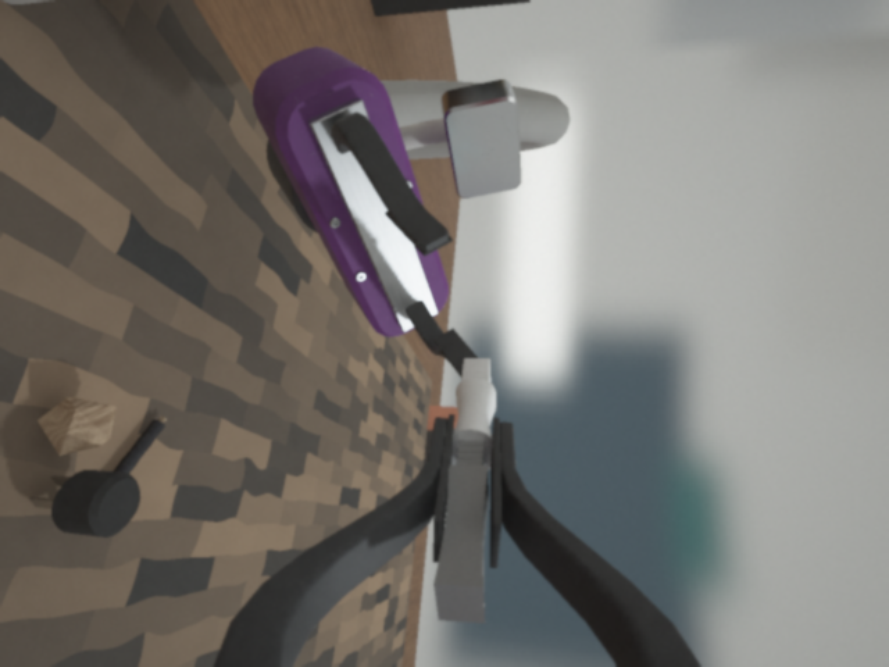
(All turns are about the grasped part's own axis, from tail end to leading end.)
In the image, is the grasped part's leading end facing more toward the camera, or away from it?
away
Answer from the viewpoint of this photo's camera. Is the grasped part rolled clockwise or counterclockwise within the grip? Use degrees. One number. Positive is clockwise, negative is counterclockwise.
-5
